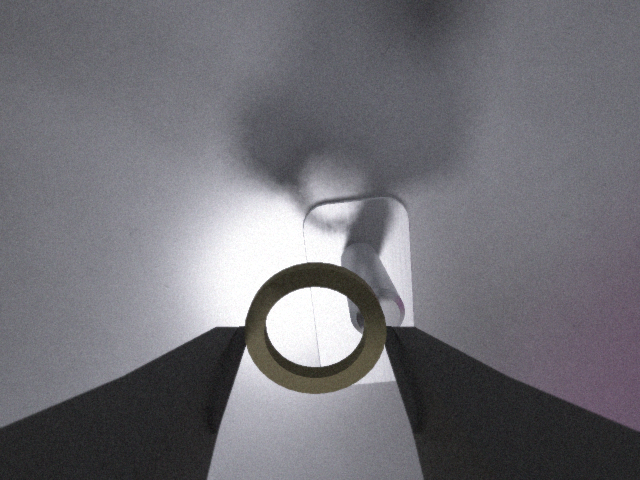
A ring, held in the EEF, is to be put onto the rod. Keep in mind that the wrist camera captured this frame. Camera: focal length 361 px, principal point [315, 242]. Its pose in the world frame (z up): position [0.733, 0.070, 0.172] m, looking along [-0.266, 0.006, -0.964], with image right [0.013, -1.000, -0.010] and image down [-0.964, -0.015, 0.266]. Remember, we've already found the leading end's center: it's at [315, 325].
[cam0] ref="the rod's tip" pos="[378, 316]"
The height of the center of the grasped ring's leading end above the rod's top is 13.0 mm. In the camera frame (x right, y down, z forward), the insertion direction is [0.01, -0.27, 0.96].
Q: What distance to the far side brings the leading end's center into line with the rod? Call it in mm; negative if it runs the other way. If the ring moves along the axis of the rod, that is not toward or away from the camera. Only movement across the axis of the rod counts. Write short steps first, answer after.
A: Leading end at [315, 325], rod at [378, 316]
Gap along the axis ≈ 13.0 mm
Pushed straight on, it lands at [315, 305]
Its miss has a component of 19.9 px to the near side
Scale that way ≈ 2.79 px/mm
Offset = 19.9 / 2.79 = 7.1 mm
So: 7.1
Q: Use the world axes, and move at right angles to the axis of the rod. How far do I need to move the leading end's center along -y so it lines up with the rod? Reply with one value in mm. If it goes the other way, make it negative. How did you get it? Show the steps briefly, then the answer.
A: Move right ≈ 19.6 mm, along [0.19, -0.98, 0.00]
Move to the far side ≈ 7.1 mm, along [-0.98, -0.19, 0.00]
y: 19.6 × -0.98 + 7.1 × -0.19 = -20.6 mm
So: 20.6
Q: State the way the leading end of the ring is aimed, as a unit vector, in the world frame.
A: [0.03, 0.01, -1.00]
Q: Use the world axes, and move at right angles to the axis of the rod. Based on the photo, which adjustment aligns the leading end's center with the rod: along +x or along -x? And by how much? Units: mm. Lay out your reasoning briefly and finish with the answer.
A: Move right ≈ 19.6 mm, along [0.19, -0.98, 0.00]
Move to the far side ≈ 7.1 mm, along [-0.98, -0.19, 0.00]
x: 19.6 × 0.19 + 7.1 × -0.98 = -3.2 mm
So: 3.2 mm -x
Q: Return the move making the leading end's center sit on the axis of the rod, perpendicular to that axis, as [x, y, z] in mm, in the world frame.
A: [-3.4, -20.6, 0.0]
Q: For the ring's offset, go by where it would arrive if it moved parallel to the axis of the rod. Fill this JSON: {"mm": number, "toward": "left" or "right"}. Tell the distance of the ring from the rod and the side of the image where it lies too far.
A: {"mm": 19.6, "toward": "left"}
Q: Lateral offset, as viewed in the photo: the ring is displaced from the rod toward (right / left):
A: Left
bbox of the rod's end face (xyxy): [356, 295, 400, 335]
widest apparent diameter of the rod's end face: 44 px
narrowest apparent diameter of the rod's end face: 39 px
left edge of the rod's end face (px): [356, 319]
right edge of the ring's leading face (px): [382, 314]
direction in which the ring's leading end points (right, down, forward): [0.00, -0.29, 0.96]
